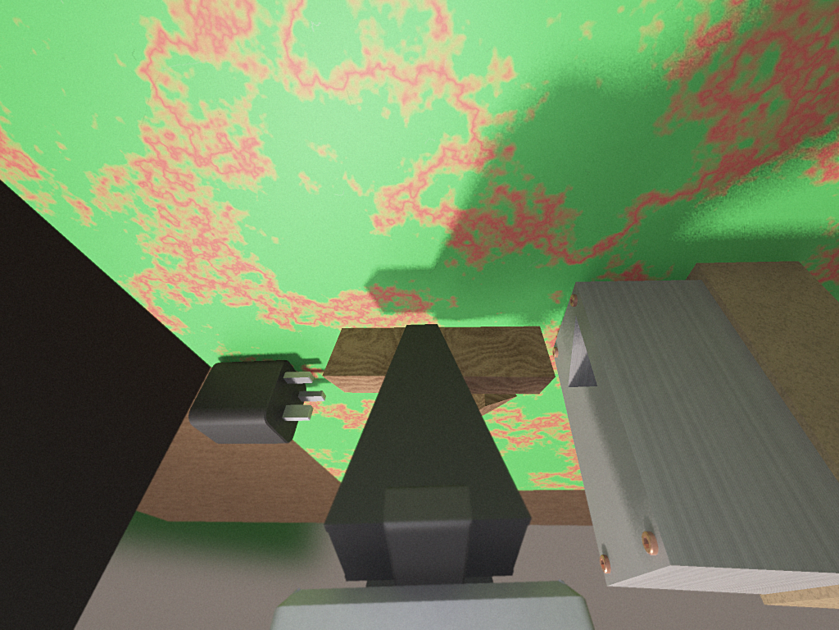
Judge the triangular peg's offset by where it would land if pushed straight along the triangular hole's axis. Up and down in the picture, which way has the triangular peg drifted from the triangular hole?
Down
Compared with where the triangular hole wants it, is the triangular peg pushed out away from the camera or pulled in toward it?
Pulled in
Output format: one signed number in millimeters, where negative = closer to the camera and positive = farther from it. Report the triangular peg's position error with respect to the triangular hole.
-6
